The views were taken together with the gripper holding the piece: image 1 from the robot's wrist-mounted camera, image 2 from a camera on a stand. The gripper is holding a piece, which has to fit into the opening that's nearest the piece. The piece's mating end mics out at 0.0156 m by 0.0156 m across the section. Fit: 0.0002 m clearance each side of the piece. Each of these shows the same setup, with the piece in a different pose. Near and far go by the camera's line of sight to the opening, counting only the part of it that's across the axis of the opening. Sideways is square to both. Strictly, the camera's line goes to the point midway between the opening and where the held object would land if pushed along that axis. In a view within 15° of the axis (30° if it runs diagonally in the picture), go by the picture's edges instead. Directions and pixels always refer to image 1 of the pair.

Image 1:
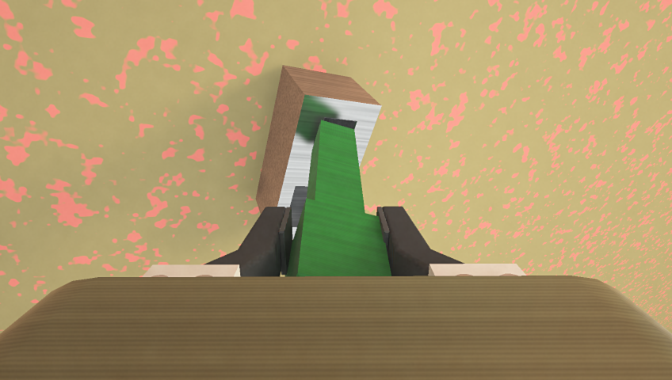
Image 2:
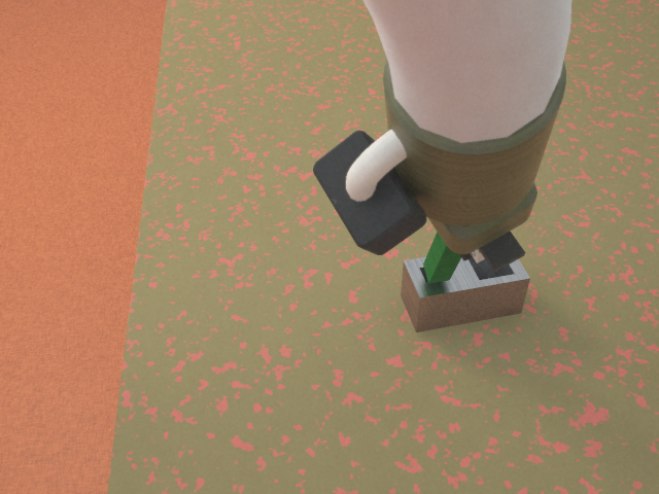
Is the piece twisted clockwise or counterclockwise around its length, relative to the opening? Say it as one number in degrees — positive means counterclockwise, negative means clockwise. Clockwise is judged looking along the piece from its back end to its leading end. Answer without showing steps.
-1

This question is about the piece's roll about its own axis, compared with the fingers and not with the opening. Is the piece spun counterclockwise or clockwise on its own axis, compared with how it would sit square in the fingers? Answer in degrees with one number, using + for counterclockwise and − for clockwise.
-17

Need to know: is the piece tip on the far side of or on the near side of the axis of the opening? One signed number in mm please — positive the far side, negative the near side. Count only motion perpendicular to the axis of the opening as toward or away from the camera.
-3.2

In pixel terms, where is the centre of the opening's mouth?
(336, 135)

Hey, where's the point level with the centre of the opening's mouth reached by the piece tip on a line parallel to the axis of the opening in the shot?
(328, 134)

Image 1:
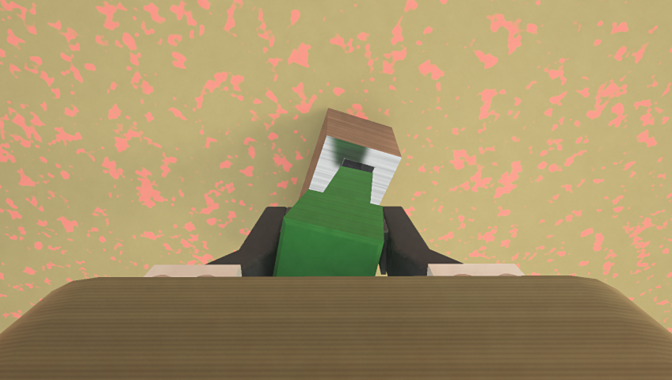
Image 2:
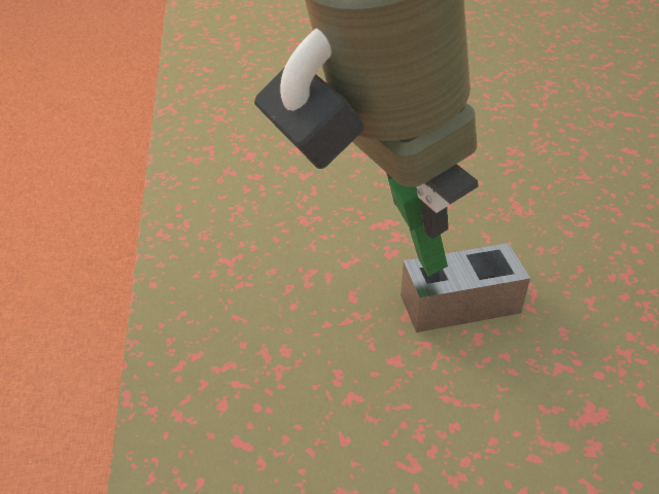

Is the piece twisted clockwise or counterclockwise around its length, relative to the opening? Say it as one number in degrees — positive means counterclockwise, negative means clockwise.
7

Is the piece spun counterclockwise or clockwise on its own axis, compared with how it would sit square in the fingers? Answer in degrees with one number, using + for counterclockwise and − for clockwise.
-12

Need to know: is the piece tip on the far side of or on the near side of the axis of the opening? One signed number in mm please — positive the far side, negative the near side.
-3.4

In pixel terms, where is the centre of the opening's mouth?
(354, 176)

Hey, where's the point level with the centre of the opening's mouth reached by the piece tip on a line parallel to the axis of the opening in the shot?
(352, 171)

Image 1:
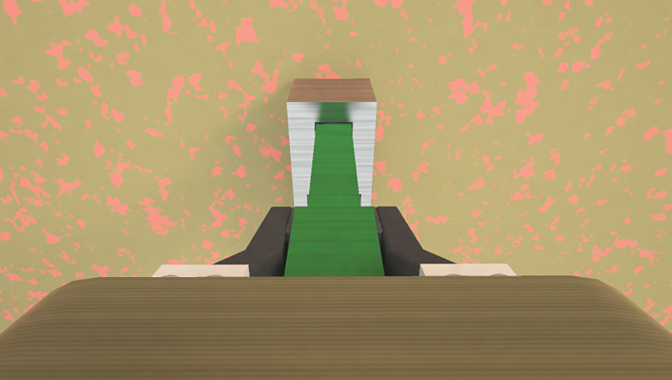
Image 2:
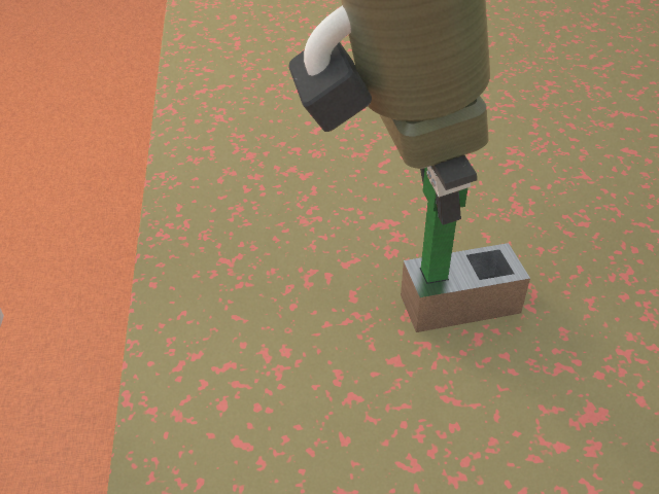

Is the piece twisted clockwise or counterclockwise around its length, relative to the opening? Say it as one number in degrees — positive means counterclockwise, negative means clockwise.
0

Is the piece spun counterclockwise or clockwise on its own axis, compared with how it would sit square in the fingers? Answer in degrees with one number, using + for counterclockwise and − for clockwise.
0

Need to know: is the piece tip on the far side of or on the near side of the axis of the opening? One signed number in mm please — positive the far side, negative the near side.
0.0

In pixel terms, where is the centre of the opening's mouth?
(333, 139)

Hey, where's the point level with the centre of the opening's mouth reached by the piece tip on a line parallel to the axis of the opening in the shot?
(333, 139)
